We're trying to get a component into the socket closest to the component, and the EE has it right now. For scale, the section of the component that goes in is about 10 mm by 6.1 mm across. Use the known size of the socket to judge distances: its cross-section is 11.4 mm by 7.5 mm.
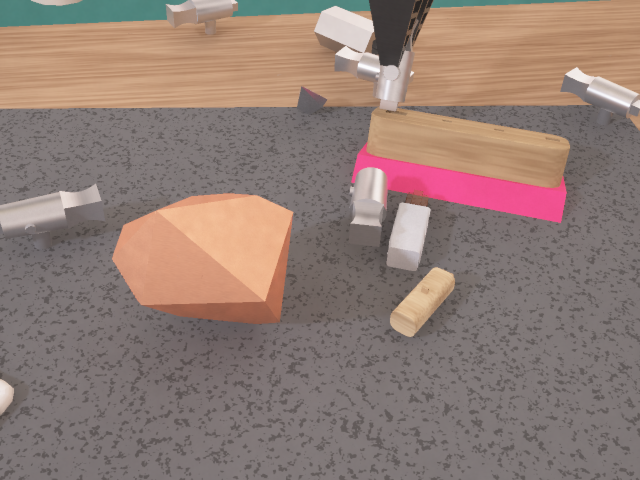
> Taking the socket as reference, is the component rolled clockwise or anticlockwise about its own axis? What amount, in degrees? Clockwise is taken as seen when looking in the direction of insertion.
Unclear from this view: somewhere between 10.0 degrees clockwise and 18.0 degrees anticlockwise. I'd look again from closer, or from another side.
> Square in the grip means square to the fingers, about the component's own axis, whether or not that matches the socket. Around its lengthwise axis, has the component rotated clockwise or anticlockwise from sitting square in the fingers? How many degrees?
Hard to tell from this view: somewhere between 16.0 degrees clockwise and 12.0 degrees anticlockwise. A closer look or another angle would help.
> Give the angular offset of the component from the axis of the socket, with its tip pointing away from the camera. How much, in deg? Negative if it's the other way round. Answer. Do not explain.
-9.2
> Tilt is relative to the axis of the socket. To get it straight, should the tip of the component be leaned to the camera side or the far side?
Lean it 9.2° to the far side.
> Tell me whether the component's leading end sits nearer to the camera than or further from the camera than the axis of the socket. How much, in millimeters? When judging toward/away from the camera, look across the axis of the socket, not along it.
Can't tell exactly from this view: somewhere between 8 mm nearer and 3 mm further. I'd look again from closer, or from another side.
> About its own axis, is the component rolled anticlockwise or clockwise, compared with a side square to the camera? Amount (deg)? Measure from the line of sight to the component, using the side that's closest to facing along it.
Hard to tell from this view: somewhere between 17.0 degrees clockwise and 11.0 degrees anticlockwise. I'd look again from closer, or from another side.
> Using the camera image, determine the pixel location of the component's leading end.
(388, 109)
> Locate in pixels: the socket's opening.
(396, 112)
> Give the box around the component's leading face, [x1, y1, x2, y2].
[379, 108, 396, 111]
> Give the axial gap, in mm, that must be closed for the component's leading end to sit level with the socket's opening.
1 mm
